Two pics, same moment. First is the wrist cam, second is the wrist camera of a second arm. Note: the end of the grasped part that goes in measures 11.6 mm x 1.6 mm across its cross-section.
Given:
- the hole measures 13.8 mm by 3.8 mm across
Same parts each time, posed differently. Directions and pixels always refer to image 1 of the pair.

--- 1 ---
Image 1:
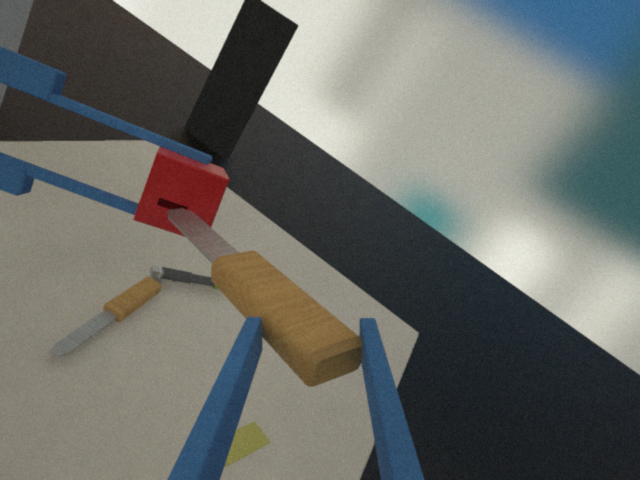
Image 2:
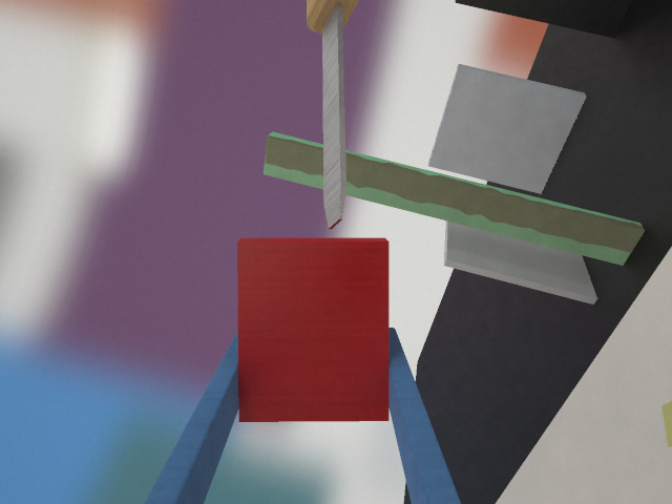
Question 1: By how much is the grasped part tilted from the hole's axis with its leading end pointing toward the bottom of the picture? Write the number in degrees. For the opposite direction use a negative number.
-7

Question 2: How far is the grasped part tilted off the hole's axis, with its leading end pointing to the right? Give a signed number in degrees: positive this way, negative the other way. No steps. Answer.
-18

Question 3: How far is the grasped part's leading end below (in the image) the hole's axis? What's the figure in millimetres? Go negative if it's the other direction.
1.1

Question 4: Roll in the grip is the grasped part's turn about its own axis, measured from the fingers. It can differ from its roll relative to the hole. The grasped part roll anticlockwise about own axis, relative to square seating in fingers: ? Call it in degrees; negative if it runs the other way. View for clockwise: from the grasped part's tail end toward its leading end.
-5

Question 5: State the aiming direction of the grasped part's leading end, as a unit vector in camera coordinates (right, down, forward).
[-0.55, -0.35, 0.76]

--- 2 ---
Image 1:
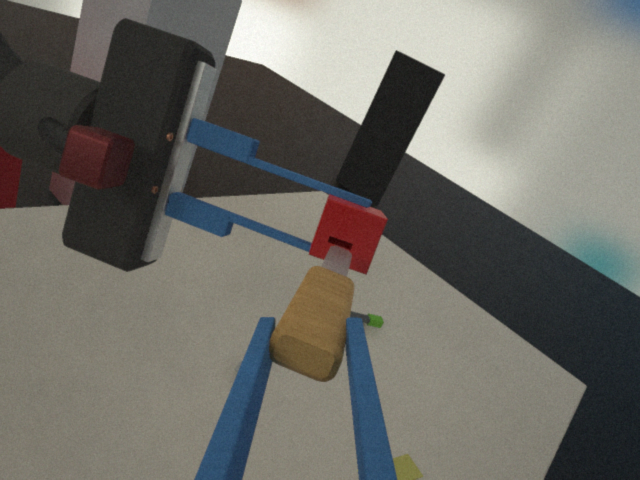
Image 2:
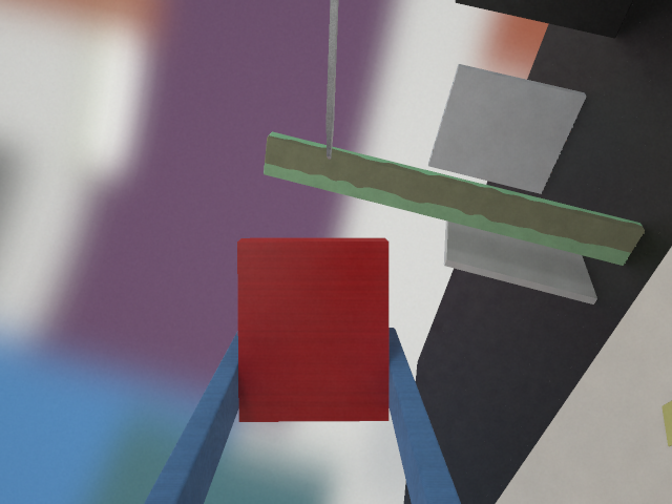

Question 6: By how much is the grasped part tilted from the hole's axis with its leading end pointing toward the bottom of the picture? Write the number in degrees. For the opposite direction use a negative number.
-1

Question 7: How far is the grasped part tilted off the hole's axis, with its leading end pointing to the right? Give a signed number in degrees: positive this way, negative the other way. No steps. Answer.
5

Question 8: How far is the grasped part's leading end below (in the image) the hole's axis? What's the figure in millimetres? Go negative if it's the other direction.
-0.7

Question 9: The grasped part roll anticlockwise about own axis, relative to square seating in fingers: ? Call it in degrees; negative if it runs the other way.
-21

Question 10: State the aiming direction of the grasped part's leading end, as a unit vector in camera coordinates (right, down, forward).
[0.12, -0.19, 0.98]
